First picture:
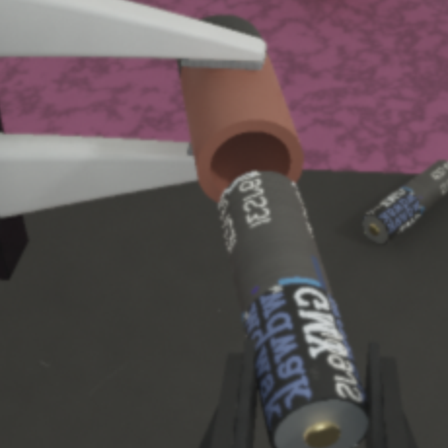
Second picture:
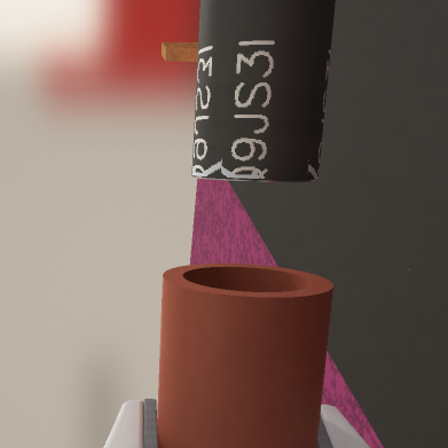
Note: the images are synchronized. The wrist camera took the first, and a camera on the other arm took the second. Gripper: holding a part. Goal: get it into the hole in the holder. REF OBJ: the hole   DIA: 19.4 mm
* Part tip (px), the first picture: (259, 203)
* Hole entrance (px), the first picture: (250, 165)
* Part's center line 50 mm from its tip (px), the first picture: (304, 368)
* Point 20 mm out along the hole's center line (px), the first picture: (264, 216)
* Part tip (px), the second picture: (253, 179)
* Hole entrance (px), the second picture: (245, 278)
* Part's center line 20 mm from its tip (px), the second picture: (264, 35)
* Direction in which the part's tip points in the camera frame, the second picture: [-0.03, 0.98, 0.22]
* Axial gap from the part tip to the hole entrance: 1.50 cm
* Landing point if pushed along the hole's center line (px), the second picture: (246, 278)
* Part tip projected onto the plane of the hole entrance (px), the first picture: (249, 165)
